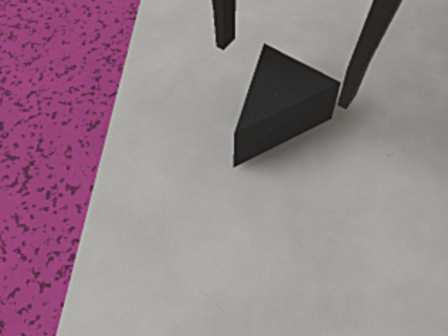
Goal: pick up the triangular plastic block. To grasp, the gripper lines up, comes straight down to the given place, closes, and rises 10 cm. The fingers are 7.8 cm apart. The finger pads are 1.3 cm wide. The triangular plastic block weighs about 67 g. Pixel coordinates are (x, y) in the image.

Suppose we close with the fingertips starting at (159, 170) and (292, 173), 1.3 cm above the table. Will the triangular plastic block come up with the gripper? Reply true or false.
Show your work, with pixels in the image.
Way in: clear.
Between the pads: nothing. They close 0.5 cm to the side of it.
Answer: false
